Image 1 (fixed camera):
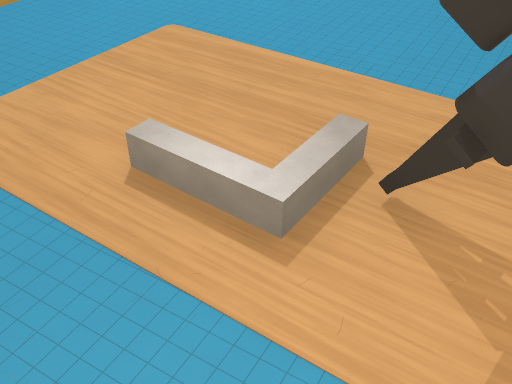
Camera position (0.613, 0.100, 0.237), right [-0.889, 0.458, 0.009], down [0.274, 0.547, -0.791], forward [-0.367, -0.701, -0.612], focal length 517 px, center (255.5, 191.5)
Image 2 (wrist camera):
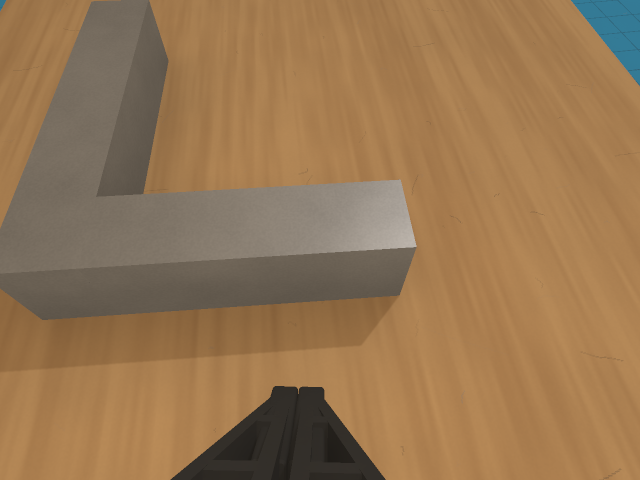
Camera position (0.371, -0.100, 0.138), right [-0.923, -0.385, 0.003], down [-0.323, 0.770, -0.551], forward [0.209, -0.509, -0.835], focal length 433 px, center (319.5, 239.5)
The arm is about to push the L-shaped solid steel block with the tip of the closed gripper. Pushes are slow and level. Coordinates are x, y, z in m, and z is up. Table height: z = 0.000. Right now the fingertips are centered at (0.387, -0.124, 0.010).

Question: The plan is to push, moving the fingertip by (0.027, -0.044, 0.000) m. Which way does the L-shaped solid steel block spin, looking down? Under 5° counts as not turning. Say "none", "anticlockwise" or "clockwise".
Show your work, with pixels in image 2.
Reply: The push goes from (298, 404) to (279, 250).
In image 2, it goes mostly up.
The center of mass is at (158, 175). Projected to the push's height, it's at (163, 186).
The push's line passes right of the center of mass.
Pushing up, right of the center of mass, turns it counterclockwise.
Answer: anticlockwise
